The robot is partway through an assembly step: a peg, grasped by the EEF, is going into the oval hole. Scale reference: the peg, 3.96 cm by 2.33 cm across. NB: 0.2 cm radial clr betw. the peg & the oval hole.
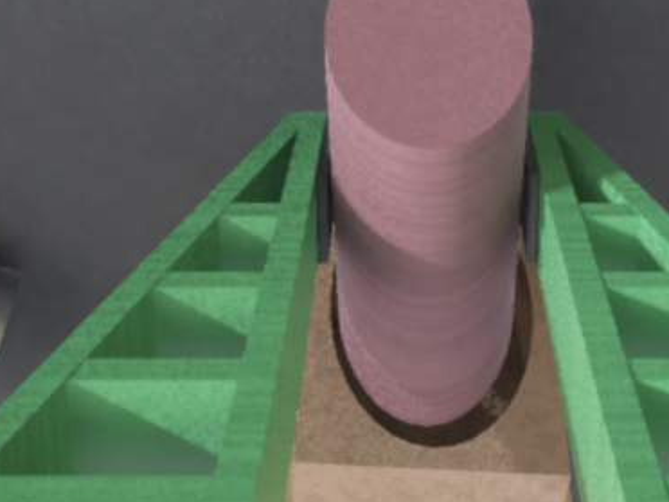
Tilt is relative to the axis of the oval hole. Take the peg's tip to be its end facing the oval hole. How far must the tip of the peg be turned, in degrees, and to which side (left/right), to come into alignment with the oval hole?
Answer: 4 degrees, left
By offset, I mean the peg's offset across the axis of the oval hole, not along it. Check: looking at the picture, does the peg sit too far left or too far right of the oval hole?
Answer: Too far left
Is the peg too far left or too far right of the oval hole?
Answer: left
